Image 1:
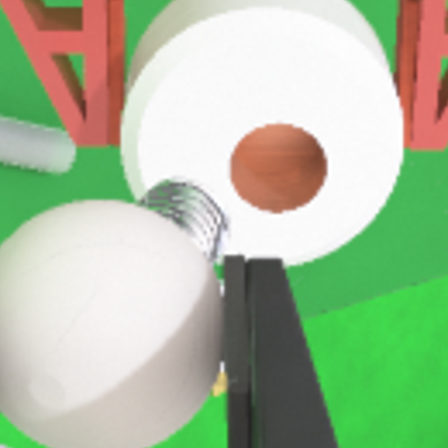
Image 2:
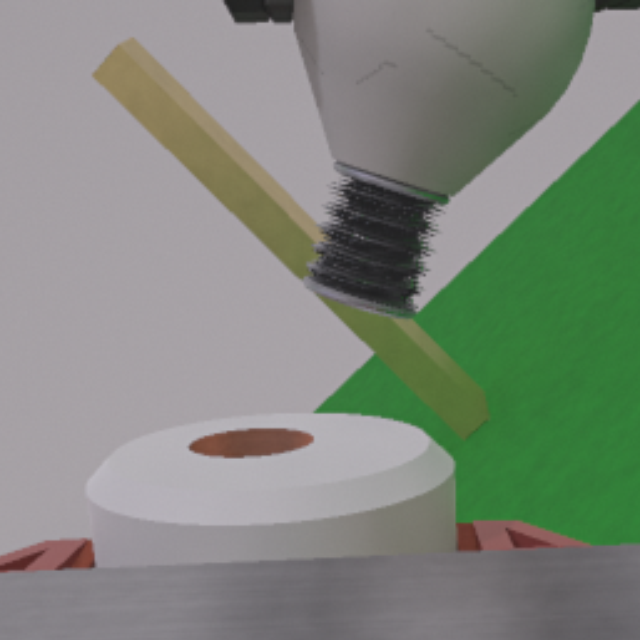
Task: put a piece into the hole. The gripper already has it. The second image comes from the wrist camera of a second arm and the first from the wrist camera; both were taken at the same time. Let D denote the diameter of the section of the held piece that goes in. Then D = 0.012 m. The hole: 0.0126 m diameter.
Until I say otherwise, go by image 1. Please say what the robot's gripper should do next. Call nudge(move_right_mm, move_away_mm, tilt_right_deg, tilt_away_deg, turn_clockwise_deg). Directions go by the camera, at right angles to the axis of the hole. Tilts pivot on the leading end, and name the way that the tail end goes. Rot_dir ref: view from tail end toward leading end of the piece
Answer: nudge(11.5, -0.5, 19, 1, 0)
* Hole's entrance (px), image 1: (278, 168)
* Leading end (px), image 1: (186, 220)
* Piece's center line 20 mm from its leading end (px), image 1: (126, 295)
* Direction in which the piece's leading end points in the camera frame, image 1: [0.36, -0.40, 0.84]
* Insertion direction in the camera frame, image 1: [0.04, -0.43, 0.90]
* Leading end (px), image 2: (358, 301)
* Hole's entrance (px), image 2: (251, 442)
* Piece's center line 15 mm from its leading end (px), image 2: (402, 145)
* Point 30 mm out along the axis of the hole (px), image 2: (224, 122)
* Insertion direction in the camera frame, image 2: [0.04, 0.93, 0.35]
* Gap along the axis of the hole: 13.2 mm
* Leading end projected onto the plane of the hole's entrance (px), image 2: (365, 434)
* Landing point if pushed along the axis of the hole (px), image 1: (188, 175)
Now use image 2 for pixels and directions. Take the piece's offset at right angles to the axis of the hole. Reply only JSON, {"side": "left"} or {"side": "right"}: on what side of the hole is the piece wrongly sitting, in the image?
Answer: {"side": "right"}
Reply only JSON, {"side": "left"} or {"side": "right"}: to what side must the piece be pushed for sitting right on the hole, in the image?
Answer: {"side": "left"}
